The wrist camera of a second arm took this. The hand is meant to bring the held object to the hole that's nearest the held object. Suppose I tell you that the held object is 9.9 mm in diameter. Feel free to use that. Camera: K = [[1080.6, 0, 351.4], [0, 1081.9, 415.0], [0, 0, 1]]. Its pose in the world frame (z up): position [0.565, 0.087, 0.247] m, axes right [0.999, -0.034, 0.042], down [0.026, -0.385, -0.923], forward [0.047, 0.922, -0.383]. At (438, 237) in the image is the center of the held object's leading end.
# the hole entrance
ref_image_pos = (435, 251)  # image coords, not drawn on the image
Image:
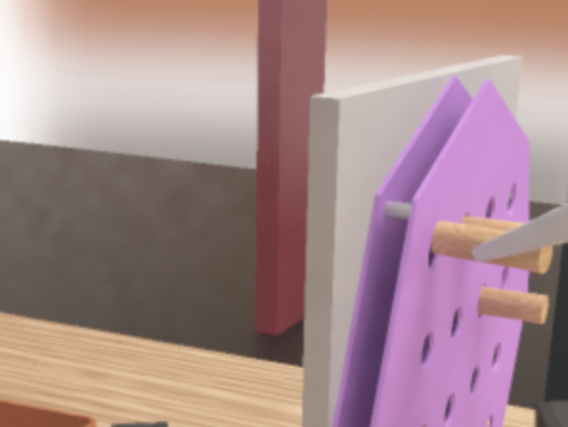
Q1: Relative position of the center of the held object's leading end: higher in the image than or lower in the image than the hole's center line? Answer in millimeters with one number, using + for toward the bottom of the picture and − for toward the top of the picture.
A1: -4
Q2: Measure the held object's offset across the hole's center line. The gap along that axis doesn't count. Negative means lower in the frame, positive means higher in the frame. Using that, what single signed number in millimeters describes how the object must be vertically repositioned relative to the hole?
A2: -4 mm
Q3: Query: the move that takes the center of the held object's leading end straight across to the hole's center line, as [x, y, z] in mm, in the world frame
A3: [0.1, 0.2, -4.5]
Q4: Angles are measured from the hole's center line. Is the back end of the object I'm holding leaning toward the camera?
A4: Yes.
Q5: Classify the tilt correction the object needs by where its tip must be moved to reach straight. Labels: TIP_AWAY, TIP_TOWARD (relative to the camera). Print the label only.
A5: TIP_TOWARD
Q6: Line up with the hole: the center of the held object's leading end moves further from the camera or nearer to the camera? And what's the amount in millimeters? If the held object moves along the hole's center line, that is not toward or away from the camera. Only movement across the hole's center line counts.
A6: Further, 1 mm
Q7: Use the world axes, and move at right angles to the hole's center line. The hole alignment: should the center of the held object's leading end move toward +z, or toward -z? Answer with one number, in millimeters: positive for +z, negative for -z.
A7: -4
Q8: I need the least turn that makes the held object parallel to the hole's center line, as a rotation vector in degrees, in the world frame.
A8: [0, 0, 9]
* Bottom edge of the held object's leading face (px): (436, 254)
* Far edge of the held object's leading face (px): (446, 238)
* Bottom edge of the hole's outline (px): (432, 269)
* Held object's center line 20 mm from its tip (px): (500, 248)
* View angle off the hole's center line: 74 degrees
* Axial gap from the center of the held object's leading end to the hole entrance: 1 mm
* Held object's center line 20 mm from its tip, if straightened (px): (504, 246)
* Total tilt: 9 degrees
